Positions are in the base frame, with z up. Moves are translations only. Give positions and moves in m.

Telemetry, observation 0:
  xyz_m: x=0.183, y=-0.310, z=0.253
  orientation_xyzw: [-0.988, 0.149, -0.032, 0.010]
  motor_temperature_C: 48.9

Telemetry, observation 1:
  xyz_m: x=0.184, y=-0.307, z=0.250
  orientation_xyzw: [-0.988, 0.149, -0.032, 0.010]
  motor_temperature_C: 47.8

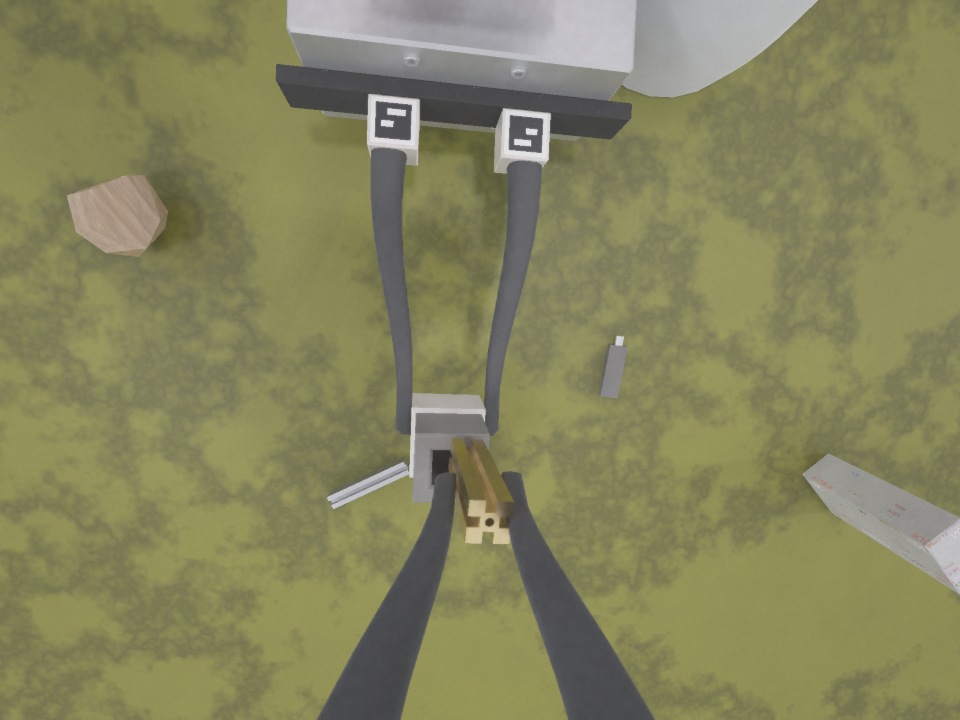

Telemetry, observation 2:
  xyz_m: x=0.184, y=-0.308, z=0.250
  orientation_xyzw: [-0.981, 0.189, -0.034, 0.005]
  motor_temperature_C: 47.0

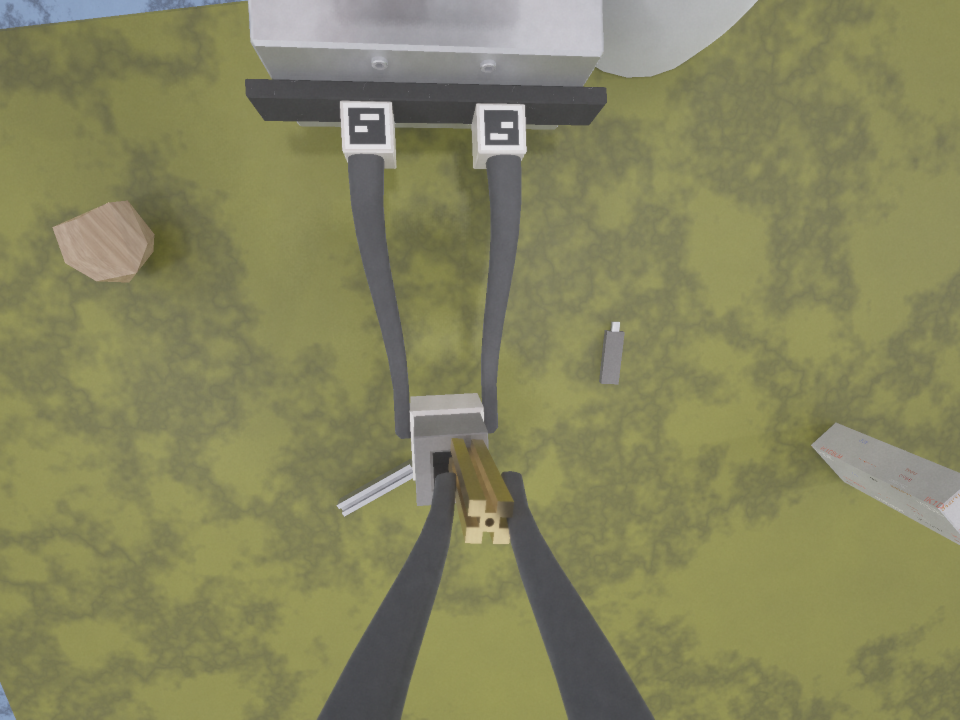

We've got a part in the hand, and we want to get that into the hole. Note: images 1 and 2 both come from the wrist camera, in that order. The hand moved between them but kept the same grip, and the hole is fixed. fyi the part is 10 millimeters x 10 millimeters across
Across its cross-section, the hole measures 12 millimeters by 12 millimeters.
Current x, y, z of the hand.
x=0.184, y=-0.308, z=0.250
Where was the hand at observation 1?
x=0.184, y=-0.307, z=0.250
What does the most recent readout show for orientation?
[-0.981, 0.189, -0.034, 0.005]
